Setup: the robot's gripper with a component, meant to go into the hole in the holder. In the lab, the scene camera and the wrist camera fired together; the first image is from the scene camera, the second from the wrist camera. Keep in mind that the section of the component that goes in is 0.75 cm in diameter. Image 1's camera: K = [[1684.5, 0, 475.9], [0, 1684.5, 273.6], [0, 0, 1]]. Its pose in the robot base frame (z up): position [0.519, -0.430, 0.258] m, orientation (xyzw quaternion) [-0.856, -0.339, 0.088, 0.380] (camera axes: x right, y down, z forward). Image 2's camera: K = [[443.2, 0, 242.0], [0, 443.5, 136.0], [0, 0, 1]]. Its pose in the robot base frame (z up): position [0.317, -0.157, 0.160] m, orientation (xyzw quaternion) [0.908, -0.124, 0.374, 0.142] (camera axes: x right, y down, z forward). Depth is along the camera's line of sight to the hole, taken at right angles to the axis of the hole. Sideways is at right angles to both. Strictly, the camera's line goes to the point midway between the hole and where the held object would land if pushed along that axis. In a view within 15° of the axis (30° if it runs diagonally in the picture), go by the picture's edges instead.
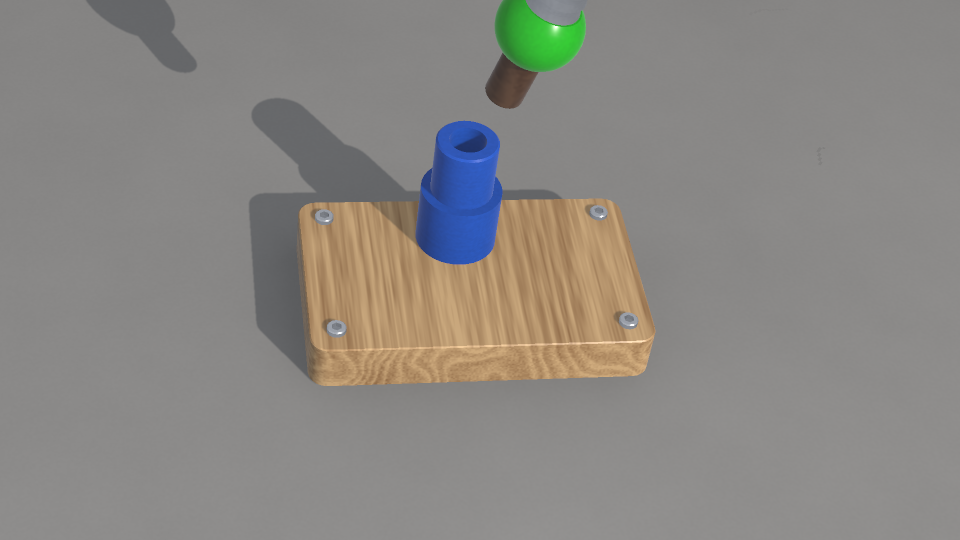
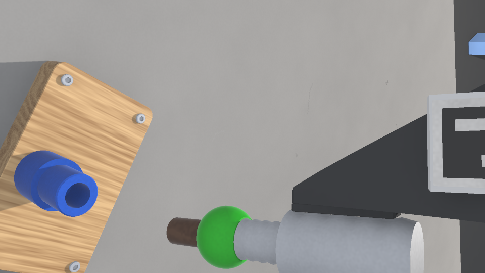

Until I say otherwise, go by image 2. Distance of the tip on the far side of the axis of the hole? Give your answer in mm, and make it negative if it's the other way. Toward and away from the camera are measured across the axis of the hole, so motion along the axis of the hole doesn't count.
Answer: 17.3
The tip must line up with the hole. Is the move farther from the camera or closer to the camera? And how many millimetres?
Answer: Closer, 17.3 mm
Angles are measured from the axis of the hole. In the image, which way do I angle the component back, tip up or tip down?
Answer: Tip up
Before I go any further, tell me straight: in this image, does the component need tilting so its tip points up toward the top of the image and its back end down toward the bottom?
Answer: Yes
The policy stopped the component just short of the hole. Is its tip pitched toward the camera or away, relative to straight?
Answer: Its tip is pitched toward the camera.
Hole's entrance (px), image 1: [468, 140]
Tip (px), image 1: [503, 94]
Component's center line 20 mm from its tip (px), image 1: [544, 18]
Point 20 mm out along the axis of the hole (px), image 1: [478, 62]
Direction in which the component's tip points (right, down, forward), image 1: [-0.36, 0.60, 0.71]
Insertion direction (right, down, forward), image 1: [-0.11, 0.71, 0.70]
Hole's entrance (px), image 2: [77, 195]
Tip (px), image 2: [174, 230]
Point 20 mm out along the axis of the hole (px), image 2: [112, 214]
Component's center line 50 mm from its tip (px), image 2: [343, 250]
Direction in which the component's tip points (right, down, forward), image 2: [-0.85, 0.02, 0.53]
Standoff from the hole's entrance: 26.0 mm
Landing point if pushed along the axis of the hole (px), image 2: [126, 206]
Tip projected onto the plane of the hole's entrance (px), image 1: [487, 198]
